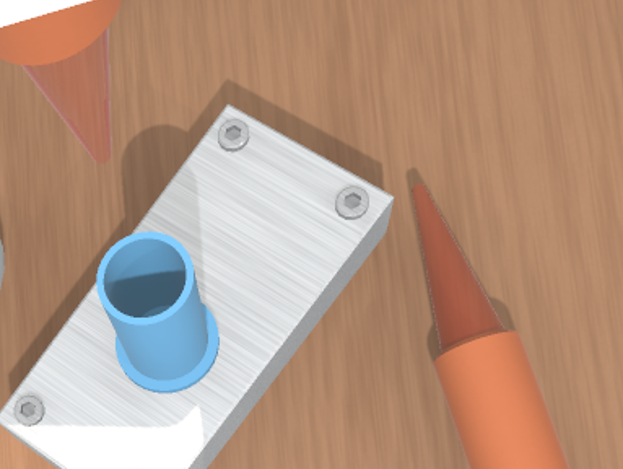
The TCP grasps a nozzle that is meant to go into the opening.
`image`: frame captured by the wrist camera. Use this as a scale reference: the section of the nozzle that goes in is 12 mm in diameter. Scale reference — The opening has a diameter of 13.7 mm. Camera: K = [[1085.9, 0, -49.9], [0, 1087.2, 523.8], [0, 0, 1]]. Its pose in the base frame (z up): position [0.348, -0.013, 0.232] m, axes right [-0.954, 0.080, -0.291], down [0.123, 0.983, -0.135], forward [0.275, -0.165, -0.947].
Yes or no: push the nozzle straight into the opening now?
Yes. It's lined up and straight, so slide it straight in.
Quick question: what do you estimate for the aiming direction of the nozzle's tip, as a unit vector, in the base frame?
[0.00, 0.00, -1.00]
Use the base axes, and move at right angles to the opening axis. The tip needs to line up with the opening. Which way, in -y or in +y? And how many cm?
+y, 0.02 cm
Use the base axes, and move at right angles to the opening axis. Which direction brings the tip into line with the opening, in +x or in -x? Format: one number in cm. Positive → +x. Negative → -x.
0.00
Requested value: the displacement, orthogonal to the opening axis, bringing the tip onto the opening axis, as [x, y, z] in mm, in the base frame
[0.0, 0.2, 0.0]
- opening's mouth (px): (144, 278)
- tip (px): (102, 154)
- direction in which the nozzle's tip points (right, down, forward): [0.29, 0.13, 0.95]
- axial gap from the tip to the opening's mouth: 4.46 cm
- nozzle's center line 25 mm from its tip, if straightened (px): (64, 46)
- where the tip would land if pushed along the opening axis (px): (144, 277)
